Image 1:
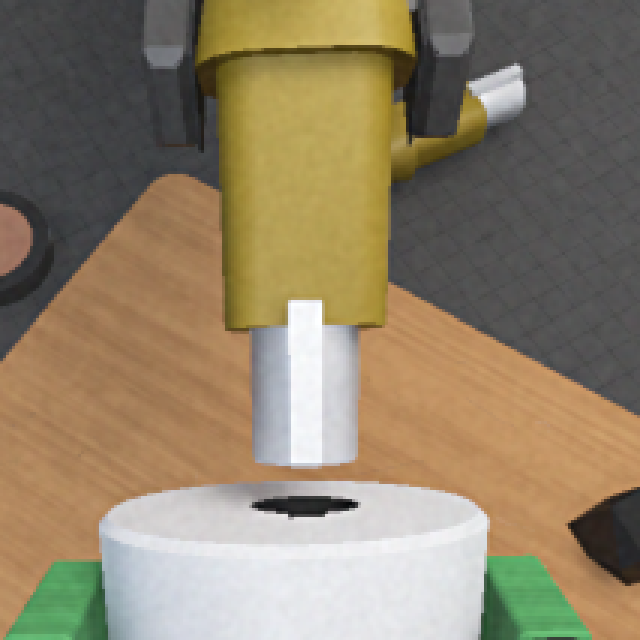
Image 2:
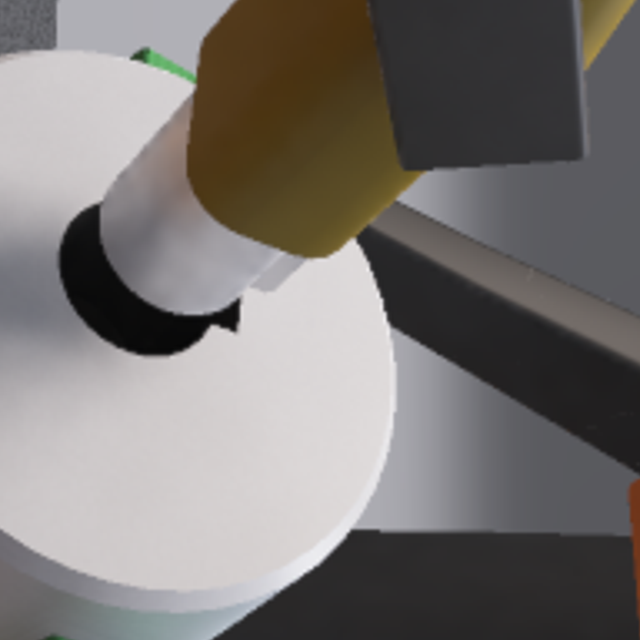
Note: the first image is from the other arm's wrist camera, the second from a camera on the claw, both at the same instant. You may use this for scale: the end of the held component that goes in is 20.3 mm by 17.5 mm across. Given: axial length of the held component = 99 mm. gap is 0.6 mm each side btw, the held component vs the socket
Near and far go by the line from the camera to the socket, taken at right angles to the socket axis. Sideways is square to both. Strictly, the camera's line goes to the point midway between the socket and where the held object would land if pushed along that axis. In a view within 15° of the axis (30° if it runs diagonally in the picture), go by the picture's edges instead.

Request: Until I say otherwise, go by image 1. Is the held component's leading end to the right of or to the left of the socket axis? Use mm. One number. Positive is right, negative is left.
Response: 0

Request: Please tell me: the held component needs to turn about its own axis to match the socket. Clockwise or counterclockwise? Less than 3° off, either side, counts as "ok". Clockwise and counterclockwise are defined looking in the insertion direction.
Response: ok

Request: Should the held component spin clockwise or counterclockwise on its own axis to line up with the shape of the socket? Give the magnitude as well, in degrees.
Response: 0°

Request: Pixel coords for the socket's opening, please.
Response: (305, 504)

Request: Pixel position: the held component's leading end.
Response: (304, 459)

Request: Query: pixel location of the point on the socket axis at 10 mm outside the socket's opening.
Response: (304, 444)

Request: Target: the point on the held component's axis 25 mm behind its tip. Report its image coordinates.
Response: (304, 299)

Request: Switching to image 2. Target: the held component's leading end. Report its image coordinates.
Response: (173, 241)

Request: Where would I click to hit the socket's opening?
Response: (140, 276)

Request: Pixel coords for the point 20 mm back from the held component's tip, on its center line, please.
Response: (271, 140)

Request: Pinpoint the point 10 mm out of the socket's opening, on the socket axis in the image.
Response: (184, 229)

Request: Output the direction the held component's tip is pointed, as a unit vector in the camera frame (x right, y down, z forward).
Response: [-0.57, 0.56, 0.60]

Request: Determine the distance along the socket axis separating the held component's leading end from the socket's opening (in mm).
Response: 8

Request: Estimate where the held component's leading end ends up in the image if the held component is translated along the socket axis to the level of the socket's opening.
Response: (140, 276)

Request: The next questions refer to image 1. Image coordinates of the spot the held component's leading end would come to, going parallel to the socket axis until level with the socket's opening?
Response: (305, 504)
